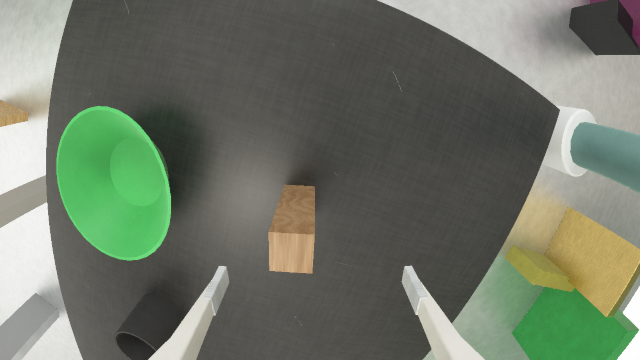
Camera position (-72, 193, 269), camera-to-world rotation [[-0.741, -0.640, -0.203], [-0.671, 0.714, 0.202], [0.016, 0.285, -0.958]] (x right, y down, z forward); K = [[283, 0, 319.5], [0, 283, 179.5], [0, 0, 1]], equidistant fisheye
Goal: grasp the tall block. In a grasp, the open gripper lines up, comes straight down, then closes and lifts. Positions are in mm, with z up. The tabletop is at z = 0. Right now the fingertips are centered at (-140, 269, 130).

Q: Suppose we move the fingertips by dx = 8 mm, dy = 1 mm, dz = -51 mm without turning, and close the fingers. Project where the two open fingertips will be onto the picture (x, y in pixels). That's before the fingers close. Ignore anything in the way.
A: (236, 231) and (377, 232)

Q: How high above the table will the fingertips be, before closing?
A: 79 mm

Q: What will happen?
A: It's held firmly, and lifts cleanly.

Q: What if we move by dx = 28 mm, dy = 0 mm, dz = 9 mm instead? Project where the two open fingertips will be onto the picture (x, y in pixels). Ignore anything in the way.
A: (187, 254) and (376, 258)

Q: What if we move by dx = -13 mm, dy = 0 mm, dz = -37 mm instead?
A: (255, 256) and (400, 254)

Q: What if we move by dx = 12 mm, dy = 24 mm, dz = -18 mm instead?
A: (203, 268) and (358, 272)

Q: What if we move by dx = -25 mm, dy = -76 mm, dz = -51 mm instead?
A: (336, 187) and (471, 186)

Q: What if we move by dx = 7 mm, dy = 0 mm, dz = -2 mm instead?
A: (219, 266) and (395, 267)

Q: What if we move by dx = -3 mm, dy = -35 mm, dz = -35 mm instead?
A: (273, 218) and (427, 216)

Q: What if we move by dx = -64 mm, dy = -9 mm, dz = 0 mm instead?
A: (314, 319) and (462, 307)

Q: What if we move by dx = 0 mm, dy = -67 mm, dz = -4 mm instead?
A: (298, 196) and (478, 195)
